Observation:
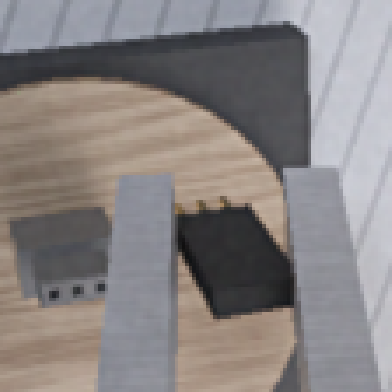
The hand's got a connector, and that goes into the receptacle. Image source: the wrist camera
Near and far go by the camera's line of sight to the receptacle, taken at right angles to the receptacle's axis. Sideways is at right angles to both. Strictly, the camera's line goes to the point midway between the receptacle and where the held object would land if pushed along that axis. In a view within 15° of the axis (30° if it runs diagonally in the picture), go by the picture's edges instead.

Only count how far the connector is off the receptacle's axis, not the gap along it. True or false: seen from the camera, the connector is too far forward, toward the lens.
True
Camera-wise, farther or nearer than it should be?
Nearer
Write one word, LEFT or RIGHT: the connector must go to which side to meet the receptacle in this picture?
LEFT
